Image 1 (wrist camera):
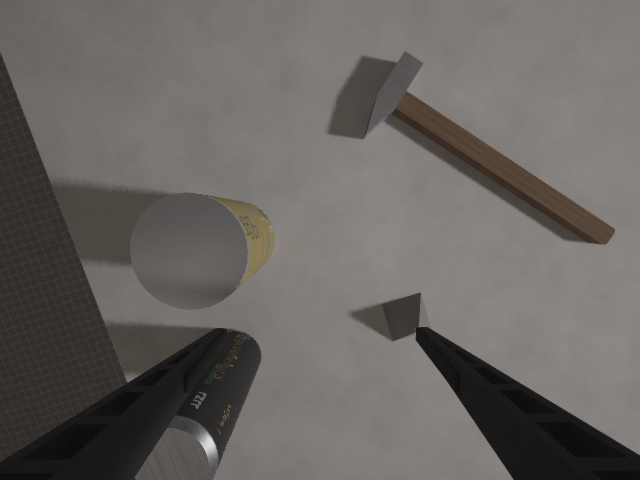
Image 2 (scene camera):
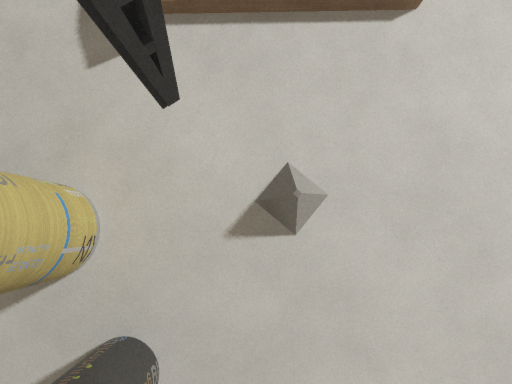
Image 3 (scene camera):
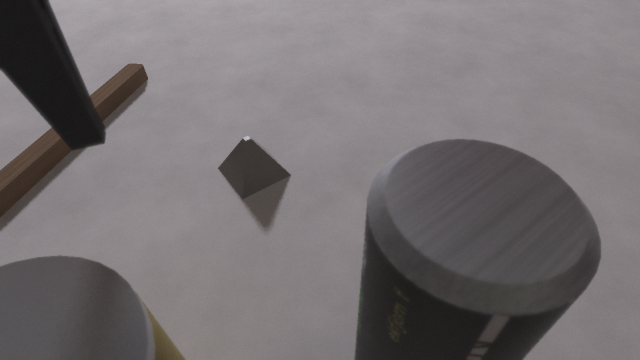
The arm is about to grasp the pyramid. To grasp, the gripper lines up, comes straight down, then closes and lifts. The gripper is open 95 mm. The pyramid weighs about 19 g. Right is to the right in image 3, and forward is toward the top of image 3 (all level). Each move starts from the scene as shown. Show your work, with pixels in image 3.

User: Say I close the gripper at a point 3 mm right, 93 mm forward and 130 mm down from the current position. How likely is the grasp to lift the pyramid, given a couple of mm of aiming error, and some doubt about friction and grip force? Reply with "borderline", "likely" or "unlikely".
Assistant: Open fingertips: (225, 122) and (248, 203)
Their height above the table: 18 mm
Way in: clear.
The fingers overlap it by 7 mm from their tips.
They meet a corner or a slope.
That's too steep for friction to hold.
Answer: unlikely

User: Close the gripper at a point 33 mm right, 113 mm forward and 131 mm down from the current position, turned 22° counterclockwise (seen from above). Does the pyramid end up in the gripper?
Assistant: Open fingertips: (243, 115) and (317, 173)
Their height above the table: 17 mm
Way in: clear.
Between the pads: nothing. They close 8 mm to the side of it.
Answer: No
